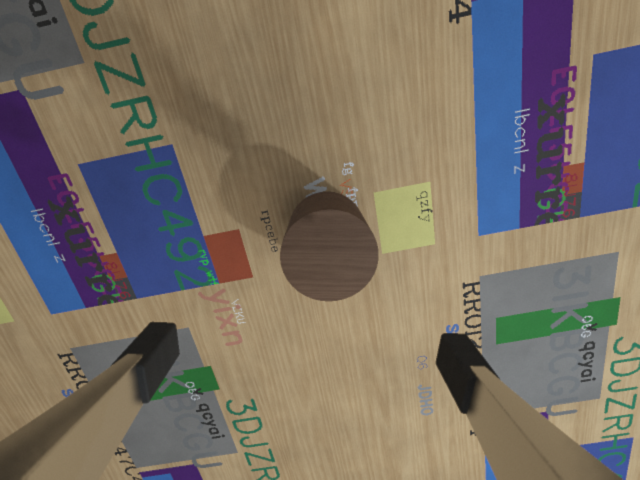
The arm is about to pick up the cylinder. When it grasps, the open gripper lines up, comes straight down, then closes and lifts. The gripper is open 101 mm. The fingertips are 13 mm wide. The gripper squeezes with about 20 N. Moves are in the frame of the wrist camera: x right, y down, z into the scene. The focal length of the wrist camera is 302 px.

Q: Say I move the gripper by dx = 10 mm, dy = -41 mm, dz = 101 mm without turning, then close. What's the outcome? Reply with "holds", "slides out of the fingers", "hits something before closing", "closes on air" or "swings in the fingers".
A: holds

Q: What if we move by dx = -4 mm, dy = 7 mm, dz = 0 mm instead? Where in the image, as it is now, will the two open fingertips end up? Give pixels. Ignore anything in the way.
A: (168, 357) and (427, 366)

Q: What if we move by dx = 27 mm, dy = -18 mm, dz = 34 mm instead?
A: (264, 280) and (464, 288)

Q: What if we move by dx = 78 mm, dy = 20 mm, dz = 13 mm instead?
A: (374, 376) and (605, 384)

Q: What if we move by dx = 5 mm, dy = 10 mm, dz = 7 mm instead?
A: (198, 358) and (442, 367)
